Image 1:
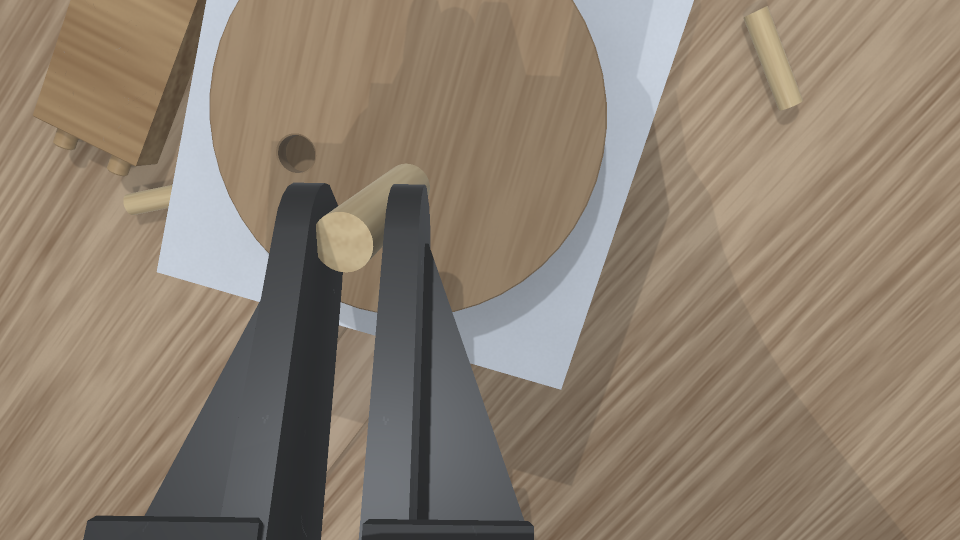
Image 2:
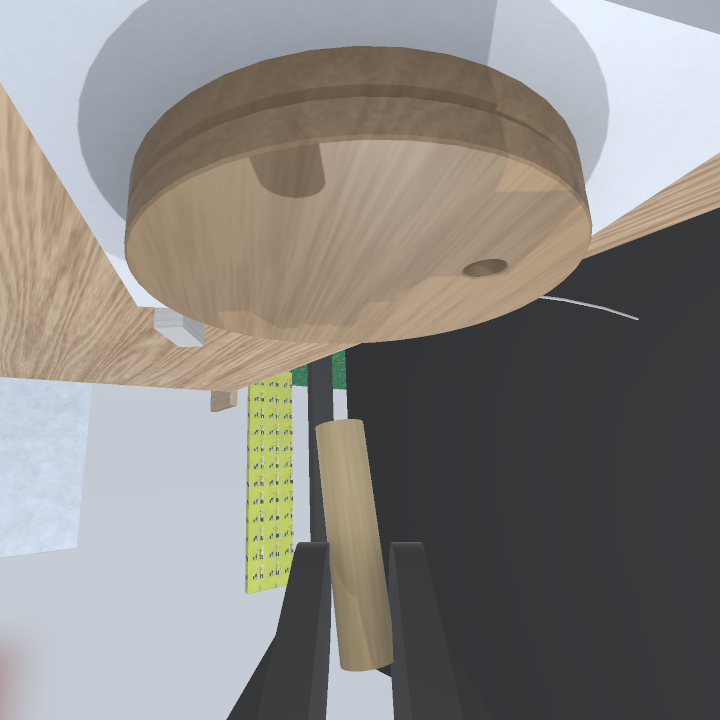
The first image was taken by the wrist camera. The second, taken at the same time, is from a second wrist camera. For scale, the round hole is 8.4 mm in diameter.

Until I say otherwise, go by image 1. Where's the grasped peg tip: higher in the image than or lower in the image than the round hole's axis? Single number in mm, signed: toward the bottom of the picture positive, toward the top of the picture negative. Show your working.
Leading end at (407, 186), round hole at (296, 154)
Gap along the axis ≈ 29.3 mm
Pushed straight in, it lands at (427, 174)
Its miss has a component of 20.4 px toward the bottom of the picture
Scale that way ≈ 4.56 px/mm
Offset = 20.4 / 4.56 = 4.5 mm
Answer: 4.5
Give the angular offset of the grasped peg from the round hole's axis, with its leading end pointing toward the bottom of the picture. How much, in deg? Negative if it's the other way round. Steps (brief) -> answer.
Leading end at (407, 186)
30 mm back along its center line: (353, 232)
If it were straight, that would be at (373, 206)
The difference has a component of 27.0 px toward the bottom of the picture
At about 7.4 px/mm, that's 27.0 / 7.4 = 3.6 mm
Its tail end leans asin(3.6 / 30) = 7° that way, so its leading end points toward the top of the picture
Answer: -7
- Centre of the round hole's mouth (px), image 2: (485, 269)
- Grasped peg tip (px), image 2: (339, 425)
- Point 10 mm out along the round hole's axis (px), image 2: (490, 318)
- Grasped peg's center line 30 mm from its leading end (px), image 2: (364, 625)
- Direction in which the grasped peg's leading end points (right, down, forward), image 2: [-0.14, -0.93, 0.34]
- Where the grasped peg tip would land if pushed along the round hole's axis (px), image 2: (333, 266)
